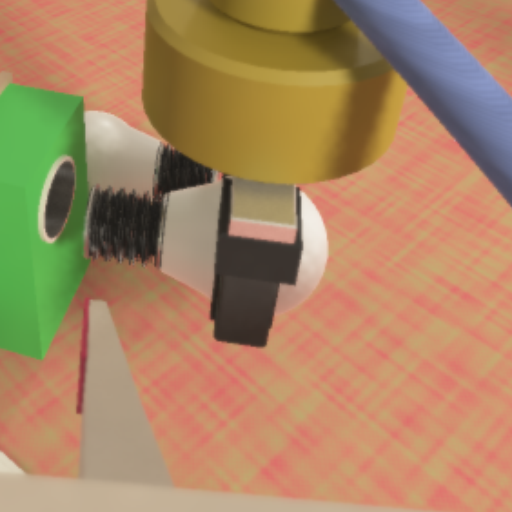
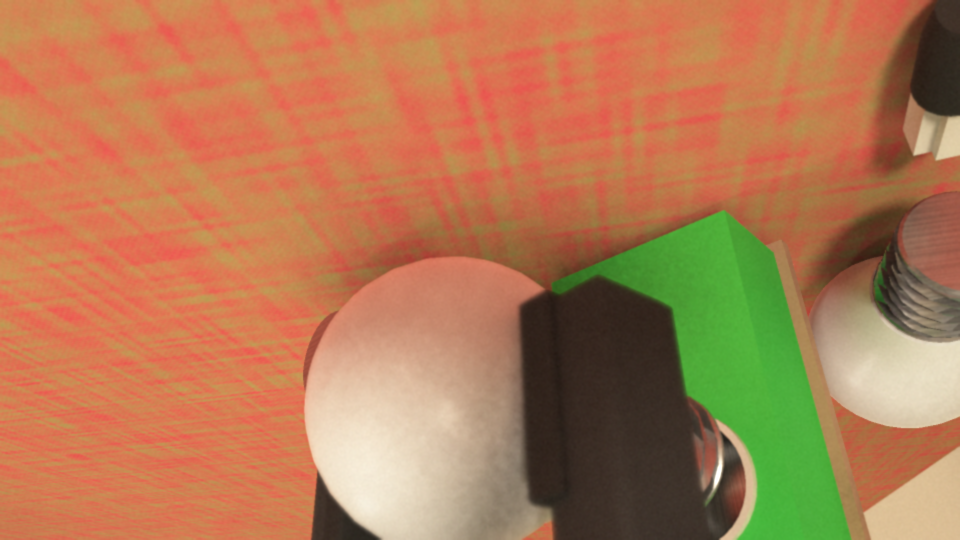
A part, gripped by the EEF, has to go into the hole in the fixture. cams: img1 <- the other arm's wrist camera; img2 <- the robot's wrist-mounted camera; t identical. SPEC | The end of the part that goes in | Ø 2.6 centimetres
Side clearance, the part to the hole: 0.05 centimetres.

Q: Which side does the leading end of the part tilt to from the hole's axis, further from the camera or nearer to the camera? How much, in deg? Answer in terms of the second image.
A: 9° nearer
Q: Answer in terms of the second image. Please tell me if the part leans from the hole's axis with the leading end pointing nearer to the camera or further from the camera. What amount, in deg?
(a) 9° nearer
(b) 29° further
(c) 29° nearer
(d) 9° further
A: a
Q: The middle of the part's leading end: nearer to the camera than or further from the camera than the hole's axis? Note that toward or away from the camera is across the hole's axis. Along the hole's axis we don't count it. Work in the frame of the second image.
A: Nearer
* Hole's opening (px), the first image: (59,199)
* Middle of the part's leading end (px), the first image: (89,220)
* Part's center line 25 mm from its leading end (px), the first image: (163,231)
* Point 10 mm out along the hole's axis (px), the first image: (87,205)
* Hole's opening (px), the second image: (684,482)
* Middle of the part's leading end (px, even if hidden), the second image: (672,457)
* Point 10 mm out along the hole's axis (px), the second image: (660,475)
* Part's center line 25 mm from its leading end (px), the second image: (585,435)
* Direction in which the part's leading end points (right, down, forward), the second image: [0.78, 0.30, 0.55]
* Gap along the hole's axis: 0.012 m
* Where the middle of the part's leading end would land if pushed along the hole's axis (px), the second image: (700,466)
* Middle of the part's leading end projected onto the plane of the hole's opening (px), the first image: (55,212)
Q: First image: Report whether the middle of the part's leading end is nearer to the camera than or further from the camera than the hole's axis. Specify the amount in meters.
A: 0.001 m nearer
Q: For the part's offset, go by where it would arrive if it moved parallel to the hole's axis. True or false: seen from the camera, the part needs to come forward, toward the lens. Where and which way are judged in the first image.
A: False
